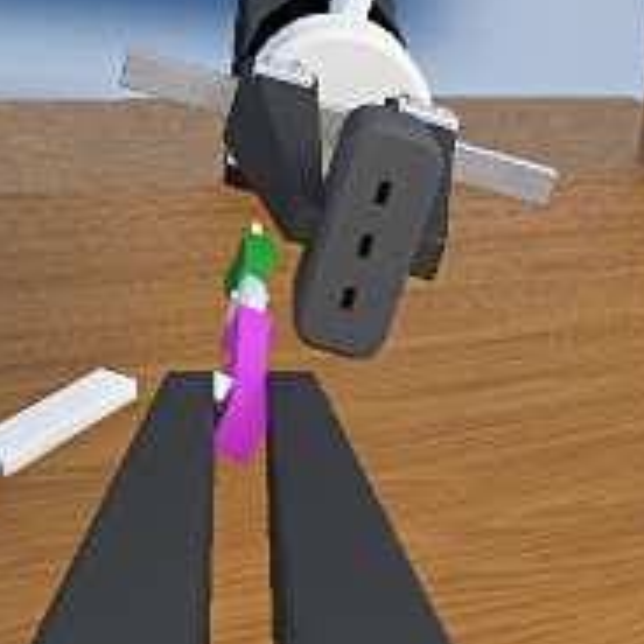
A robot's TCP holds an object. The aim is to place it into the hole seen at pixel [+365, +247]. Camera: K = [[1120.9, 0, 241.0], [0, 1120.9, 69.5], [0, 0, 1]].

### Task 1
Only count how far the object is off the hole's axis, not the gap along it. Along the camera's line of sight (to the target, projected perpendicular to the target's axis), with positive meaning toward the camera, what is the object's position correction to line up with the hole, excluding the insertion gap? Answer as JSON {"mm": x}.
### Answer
{"mm": -8.5}

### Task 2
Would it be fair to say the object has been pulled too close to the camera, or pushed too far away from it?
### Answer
pulled

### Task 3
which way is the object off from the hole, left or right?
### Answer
left

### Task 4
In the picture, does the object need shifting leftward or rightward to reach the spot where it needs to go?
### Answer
It needs shifting rightward.
